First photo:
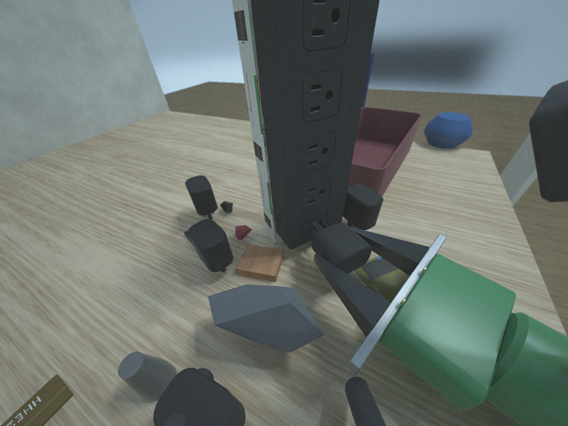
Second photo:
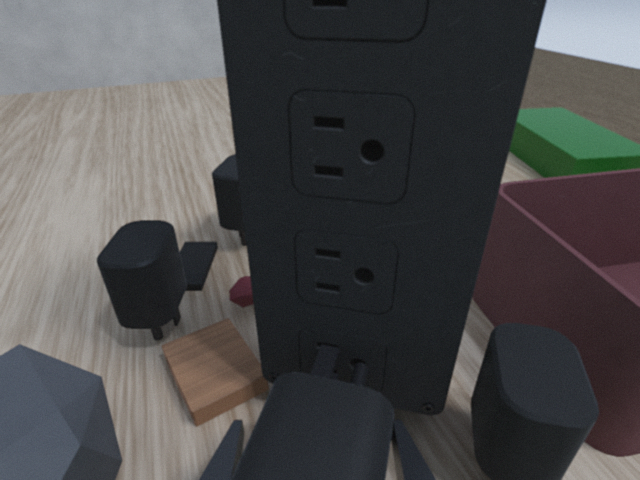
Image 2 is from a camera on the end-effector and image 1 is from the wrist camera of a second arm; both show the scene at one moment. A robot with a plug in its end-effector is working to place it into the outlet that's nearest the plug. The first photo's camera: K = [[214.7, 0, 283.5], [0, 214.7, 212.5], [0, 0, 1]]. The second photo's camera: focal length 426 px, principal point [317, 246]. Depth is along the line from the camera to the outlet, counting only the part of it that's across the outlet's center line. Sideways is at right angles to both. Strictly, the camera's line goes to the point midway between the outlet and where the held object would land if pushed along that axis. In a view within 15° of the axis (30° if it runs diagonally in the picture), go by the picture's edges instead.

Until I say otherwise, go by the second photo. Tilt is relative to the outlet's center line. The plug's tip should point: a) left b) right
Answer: a

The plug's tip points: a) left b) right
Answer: b

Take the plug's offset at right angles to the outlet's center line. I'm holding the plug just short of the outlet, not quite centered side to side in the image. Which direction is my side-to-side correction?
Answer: Leftward.

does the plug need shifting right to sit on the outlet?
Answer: no

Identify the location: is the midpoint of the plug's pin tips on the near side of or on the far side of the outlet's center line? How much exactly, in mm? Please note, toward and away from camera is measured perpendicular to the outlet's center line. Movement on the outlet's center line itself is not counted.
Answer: 2.2 mm to the near side

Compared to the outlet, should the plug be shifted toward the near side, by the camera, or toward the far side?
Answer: Toward the far side, 2.2 mm.
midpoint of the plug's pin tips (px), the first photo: [317, 224]
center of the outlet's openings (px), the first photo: [314, 225]
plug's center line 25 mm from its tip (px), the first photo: [332, 240]
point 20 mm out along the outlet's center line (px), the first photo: [327, 238]
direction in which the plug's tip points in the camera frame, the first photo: [-0.47, -0.55, 0.70]
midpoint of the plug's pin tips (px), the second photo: [344, 363]
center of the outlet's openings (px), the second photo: [341, 362]
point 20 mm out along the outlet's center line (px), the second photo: [328, 410]
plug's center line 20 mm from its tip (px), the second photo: [330, 411]
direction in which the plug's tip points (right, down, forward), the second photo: [0.26, -0.52, 0.81]
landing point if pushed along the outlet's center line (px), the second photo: [345, 358]
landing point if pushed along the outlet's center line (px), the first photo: [316, 223]

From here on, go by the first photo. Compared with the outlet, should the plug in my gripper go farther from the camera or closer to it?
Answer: It should go farther from the camera.

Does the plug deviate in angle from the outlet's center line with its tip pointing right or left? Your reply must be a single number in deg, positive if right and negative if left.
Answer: 1
